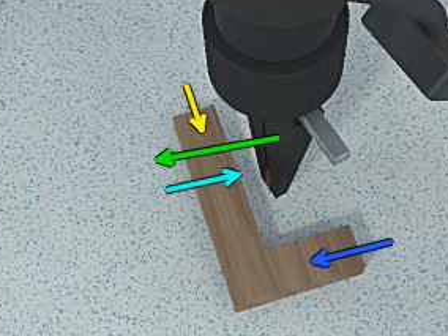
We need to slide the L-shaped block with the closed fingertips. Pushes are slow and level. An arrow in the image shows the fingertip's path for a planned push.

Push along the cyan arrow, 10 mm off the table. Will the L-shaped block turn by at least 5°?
Yes
